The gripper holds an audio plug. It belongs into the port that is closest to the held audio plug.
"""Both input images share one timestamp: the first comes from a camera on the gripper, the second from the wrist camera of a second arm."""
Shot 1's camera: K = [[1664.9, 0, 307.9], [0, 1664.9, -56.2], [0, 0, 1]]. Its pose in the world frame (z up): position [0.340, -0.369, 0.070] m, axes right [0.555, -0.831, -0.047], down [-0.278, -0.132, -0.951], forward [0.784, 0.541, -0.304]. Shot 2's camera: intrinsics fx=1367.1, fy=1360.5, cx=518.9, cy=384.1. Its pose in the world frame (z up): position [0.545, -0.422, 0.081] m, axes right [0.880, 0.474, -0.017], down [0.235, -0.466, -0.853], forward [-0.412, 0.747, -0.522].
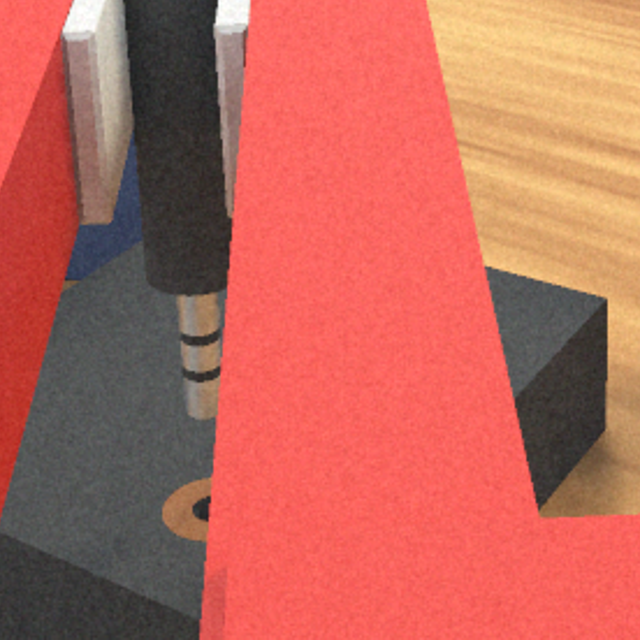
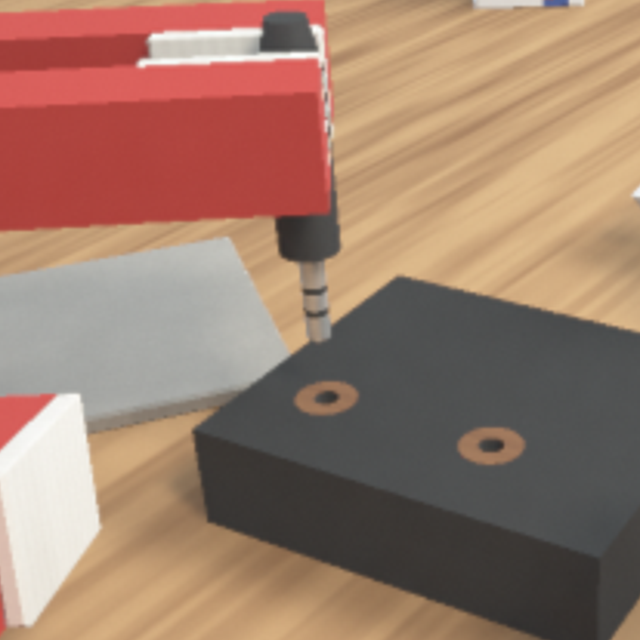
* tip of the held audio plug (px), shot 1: (205, 412)
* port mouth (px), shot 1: (212, 508)
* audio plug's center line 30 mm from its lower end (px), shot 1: (183, 98)
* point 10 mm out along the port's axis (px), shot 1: (205, 412)
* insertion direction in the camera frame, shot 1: [0.05, 0.95, 0.30]
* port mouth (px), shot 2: (326, 397)
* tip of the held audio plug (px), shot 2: (319, 338)
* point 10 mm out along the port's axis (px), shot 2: (320, 338)
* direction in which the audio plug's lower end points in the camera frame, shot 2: [0.02, 0.85, 0.52]
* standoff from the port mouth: 10.1 mm
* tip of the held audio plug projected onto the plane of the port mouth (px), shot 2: (325, 398)
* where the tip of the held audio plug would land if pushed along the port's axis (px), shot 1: (213, 509)
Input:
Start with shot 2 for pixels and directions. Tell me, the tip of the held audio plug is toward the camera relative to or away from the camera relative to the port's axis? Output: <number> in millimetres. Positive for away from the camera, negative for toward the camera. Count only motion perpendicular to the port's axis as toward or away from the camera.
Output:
0.0
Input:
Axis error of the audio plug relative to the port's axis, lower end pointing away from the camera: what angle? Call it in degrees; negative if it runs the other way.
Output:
0
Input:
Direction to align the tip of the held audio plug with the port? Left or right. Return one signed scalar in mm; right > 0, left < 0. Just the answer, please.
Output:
0.1
